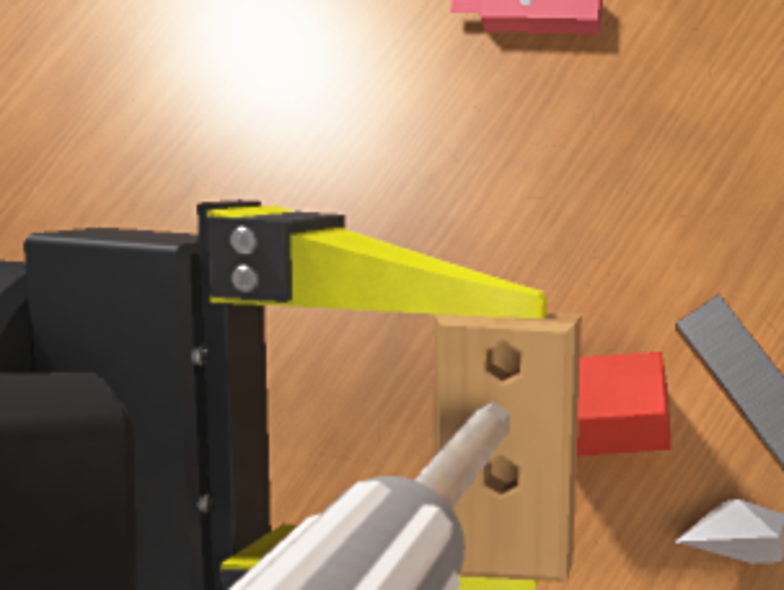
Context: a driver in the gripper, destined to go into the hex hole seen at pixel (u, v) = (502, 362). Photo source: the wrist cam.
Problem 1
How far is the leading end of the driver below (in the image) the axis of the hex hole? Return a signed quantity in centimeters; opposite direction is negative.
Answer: 1.22

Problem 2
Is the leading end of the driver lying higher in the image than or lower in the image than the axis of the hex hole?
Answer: lower

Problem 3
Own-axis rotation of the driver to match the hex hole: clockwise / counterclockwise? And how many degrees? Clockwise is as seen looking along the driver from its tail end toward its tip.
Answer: clockwise, 1°

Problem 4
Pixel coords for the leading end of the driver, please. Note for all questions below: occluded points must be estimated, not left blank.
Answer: [494, 419]

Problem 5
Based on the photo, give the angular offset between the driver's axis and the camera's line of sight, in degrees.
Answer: 16°

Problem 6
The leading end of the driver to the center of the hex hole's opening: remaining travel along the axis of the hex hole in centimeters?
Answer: Can't tell exactly from nearly end-on: about 0.00 to 2.30 cm. A side view would help.

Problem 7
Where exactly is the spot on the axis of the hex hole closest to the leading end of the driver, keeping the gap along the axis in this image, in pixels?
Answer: [500, 364]

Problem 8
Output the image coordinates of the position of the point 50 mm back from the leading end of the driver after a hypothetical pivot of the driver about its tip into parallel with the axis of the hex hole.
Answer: [444, 482]

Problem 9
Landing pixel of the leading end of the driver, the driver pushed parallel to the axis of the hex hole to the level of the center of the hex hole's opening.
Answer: [496, 417]
